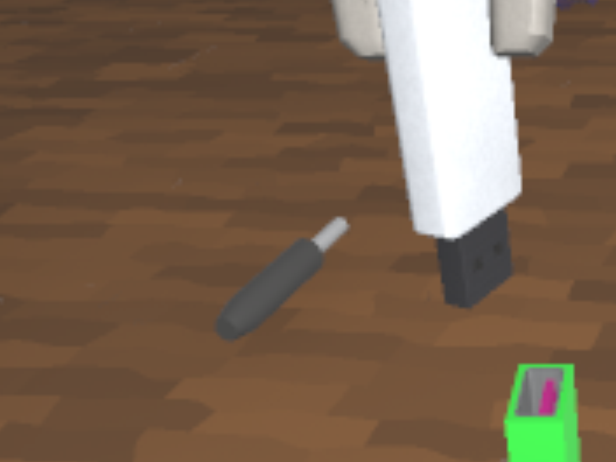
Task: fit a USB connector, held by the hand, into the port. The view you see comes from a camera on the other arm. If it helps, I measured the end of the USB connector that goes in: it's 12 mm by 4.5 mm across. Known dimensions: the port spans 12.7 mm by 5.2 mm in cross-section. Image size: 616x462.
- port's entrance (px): [540, 391]
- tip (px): [479, 289]
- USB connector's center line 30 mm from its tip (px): [453, 80]
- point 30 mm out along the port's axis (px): [521, 194]
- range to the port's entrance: 16.0 cm

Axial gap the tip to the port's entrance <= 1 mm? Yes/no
no
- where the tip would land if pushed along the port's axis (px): [488, 358]

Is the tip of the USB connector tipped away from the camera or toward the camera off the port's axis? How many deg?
0°

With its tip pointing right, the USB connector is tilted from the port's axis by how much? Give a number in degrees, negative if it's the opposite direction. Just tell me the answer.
0

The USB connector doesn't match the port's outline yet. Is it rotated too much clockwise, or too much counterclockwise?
It's rotated too much clockwise.

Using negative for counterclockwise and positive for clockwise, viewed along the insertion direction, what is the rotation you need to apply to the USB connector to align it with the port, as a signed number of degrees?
-24°

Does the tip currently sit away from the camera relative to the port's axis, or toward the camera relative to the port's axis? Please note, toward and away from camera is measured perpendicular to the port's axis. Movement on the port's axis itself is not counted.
away

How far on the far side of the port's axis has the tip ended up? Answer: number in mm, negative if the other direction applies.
11
